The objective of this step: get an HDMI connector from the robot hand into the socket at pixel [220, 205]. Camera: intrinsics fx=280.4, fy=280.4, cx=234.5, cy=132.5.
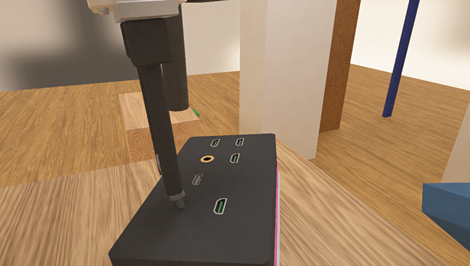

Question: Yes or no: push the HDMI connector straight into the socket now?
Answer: No. Tilt the HDMI connector's back end 5° right, pivoting on its leading end. Roll it 32° clockwise, as seen from its back end. Move the HDMI connector 26.0 mm right and 11.3 mm to the near side. Then guide it straight in.
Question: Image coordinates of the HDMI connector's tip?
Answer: (179, 202)
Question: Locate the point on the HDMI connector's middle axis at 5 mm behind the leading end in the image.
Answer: (177, 196)
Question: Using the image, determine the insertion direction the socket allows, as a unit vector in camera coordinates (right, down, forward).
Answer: [0.11, 0.91, 0.39]
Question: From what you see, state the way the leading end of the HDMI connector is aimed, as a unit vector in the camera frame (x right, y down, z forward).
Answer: [0.20, 0.89, 0.42]
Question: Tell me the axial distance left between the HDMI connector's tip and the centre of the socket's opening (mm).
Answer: 2.3
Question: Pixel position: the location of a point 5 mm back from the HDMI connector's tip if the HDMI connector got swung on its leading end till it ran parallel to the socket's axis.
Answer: (178, 196)
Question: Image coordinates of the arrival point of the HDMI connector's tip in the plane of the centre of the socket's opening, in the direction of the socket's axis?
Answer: (180, 205)
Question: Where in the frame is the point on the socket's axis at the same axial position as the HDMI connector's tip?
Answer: (219, 203)
